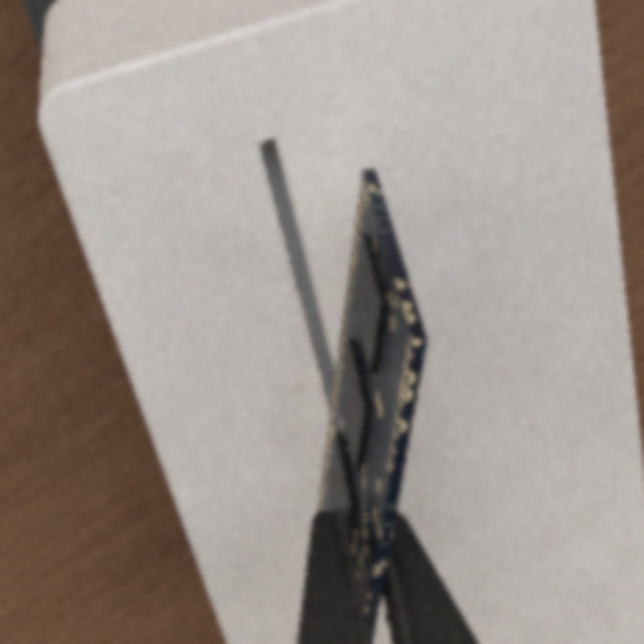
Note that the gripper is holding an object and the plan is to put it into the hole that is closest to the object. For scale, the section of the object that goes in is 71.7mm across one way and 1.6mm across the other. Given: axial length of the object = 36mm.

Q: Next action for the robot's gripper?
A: Swing the object's tail end 2.1° towards the camera, pivoting on its leading end. Turn it 17.8° counterclockwise, as seen from its tail end. Then guide it straight in.
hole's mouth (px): (328, 379)
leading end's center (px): (335, 413)
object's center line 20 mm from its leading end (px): (355, 512)
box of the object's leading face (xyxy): [304, 178, 374, 599]
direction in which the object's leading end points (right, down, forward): [-0.01, -0.67, 0.74]
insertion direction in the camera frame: [0.00, -0.64, 0.77]
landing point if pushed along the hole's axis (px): (327, 379)
